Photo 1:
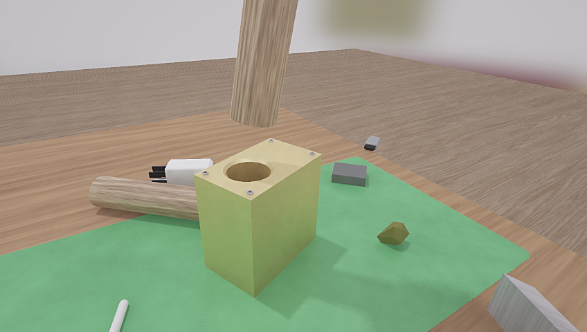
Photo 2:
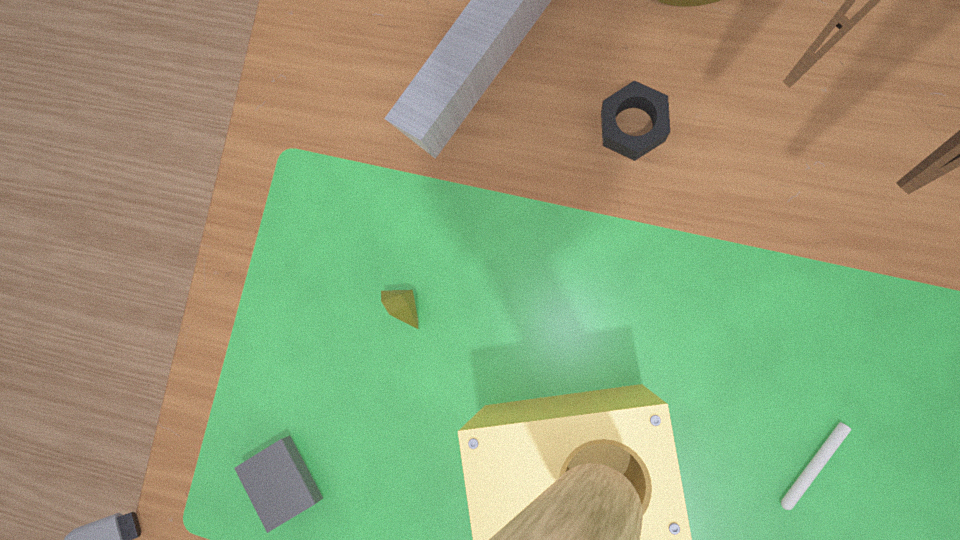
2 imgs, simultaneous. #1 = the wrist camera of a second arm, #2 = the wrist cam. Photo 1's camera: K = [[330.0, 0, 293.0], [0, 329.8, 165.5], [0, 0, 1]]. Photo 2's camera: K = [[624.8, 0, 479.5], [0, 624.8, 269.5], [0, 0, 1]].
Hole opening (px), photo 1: (248, 169)
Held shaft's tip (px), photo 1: (253, 118)
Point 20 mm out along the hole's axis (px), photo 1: (247, 142)
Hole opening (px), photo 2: (604, 485)
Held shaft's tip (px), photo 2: (594, 511)
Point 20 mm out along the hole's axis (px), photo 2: (608, 500)
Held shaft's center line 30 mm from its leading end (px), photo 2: (583, 532)
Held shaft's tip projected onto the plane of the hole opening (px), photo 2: (590, 484)
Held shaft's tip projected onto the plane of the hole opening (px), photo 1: (254, 167)

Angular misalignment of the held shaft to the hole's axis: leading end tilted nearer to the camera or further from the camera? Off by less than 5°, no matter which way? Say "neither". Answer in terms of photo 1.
neither

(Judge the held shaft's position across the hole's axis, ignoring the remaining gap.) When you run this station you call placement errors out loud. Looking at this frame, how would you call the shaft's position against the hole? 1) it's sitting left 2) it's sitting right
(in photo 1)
2

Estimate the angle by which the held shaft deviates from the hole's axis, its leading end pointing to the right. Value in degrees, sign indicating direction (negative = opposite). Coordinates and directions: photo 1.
-9.6

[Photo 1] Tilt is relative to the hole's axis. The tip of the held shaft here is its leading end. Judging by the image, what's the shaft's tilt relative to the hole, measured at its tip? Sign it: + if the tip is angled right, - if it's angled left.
-9.6°

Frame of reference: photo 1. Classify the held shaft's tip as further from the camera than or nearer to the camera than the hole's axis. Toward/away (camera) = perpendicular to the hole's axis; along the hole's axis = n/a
Further

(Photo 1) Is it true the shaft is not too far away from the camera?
No

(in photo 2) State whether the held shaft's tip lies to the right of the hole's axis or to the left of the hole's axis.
Left

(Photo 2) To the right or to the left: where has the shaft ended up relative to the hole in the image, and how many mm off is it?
To the left, 5.2 mm

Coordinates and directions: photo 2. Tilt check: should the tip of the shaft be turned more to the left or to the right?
left

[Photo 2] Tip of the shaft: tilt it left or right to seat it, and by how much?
Left by 8.1°

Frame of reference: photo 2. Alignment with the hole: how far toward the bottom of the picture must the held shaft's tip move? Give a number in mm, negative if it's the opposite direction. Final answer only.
0.3
